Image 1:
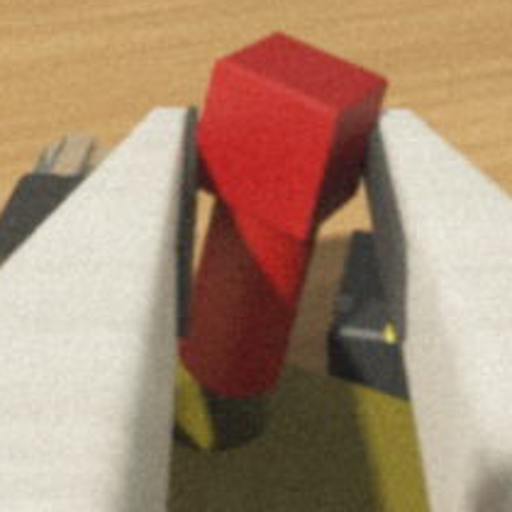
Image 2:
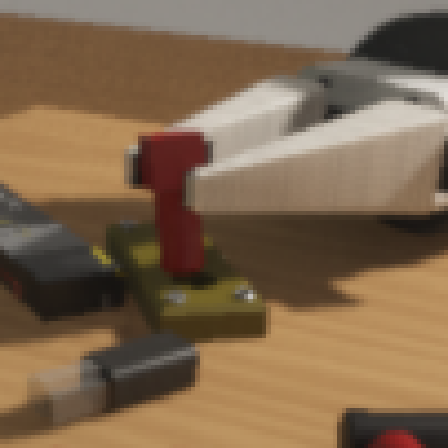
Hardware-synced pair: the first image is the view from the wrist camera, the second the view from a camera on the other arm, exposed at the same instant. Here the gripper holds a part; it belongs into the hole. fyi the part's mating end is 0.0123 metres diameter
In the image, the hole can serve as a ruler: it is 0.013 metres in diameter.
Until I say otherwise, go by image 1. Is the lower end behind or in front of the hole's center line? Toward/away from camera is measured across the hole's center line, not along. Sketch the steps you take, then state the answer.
Image 1: lower end at (225, 370), hole at (212, 413)
Image 2: lower end at (183, 270), hole at (195, 280)
Let g be the gap along the axis, d the offset away from image 1's camera, and s the offset to the right in image 1
s ≈ 1.6 mm
In image 1 it looks 4.4 mm out along the axis: 0.81 g + 0.58 d = 4.4
In image 2 it looks 2.4 mm out along the axis: 0.93 g - 0.27 d + 0.26 s = 2.4
Solving: g = 3.1 mm, d = 3.3 mm
Answer: Behind

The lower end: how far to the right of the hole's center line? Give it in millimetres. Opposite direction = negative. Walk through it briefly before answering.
Lower end at (225, 370), hole at (212, 413)
Gap along the axis ≈ 3.1 mm
Pushed straight in, it lands at (225, 395)
Its miss has a component of 14.0 px to the right
Scale that way ≈ 8.77 px/mm
Offset = 14.0 / 8.77 = 1.6 mm
Answer: +1.6

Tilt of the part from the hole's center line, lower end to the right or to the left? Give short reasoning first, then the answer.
Lower end at (225, 370)
30 mm back along its center line: (287, 132)
If it were straight, that would be at (225, 124)
The difference has a component of 62.7 px to the right
At about 9.02 px/mm, that's 62.7 / 9.02 = 7.0 mm
Its upper end leans asin(7.0 / 30) = 13° that way, so its lower end points to the left
Answer: Left
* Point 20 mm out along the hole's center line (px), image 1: (211, 248)
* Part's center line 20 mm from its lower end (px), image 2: (176, 198)
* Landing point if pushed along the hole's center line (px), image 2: (182, 281)
